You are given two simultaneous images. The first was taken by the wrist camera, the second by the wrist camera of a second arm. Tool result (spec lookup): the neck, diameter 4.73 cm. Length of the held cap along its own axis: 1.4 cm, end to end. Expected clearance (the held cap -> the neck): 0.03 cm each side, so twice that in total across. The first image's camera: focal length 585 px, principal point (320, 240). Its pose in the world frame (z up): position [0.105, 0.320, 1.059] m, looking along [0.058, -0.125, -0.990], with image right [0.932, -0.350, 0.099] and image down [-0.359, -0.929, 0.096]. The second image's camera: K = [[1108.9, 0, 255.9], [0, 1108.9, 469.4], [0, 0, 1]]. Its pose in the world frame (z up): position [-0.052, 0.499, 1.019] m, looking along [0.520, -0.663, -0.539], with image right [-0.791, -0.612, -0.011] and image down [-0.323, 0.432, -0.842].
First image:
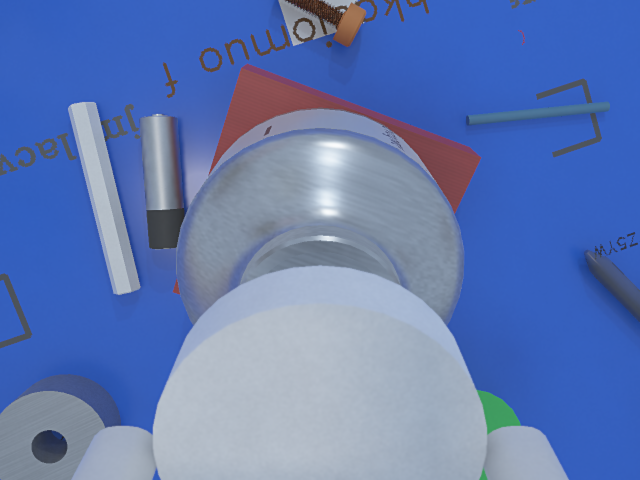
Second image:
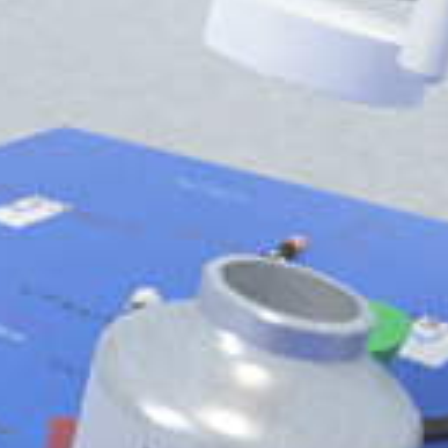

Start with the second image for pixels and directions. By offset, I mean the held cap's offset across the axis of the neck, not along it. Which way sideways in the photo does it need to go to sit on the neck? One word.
right

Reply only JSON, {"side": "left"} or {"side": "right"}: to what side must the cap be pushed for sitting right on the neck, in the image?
{"side": "right"}

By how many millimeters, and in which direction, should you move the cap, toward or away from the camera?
9 mm away from the camera

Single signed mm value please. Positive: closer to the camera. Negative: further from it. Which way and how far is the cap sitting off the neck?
9
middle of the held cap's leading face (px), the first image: (319, 399)
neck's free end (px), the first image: (320, 316)
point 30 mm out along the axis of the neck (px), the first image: (320, 380)
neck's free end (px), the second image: (291, 290)
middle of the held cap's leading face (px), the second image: (313, 71)
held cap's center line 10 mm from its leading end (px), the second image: (326, 27)
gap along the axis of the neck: 55 mm
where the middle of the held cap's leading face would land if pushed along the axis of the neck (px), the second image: (250, 289)
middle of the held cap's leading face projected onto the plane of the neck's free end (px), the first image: (319, 272)
